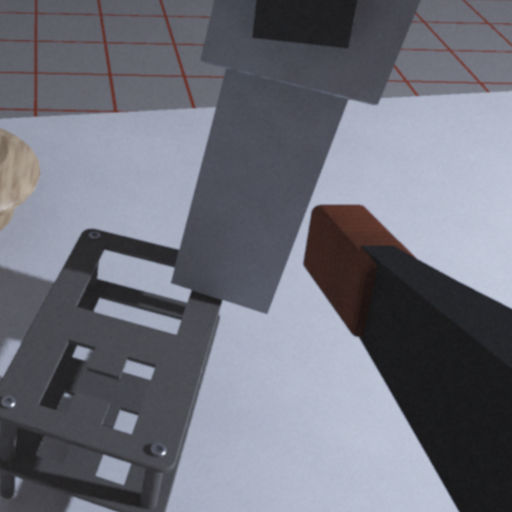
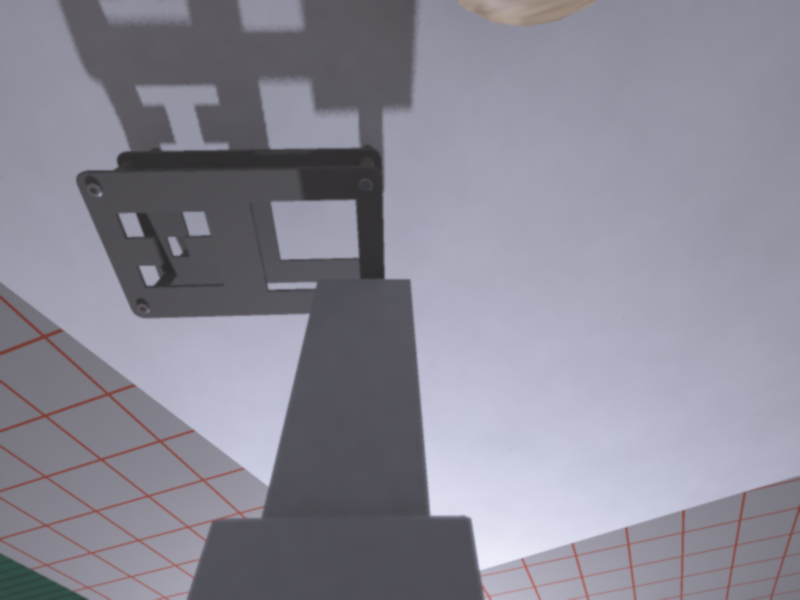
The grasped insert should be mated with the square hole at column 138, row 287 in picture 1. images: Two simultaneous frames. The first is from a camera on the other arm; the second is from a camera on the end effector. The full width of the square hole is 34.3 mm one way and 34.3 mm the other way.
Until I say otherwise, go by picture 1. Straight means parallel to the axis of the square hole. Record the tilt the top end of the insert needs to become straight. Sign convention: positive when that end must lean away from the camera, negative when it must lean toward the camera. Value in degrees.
1.7°

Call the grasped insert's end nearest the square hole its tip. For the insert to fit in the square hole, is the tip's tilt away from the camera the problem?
Yes

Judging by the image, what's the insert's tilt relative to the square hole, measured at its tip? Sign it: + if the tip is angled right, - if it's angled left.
-3.6°

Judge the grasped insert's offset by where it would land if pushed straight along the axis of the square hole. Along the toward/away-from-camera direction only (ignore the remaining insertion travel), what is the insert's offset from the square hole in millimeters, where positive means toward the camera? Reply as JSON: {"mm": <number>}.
{"mm": -15.8}

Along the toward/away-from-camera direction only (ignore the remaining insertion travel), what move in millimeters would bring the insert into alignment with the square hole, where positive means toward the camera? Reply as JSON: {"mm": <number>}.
{"mm": 15.8}

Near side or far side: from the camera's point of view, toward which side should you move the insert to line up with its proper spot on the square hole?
Near side

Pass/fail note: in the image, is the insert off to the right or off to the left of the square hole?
Off to the right

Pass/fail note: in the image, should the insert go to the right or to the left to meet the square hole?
To the left

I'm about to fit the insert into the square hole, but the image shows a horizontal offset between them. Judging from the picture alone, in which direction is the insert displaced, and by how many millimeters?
Right, 28.7 mm.
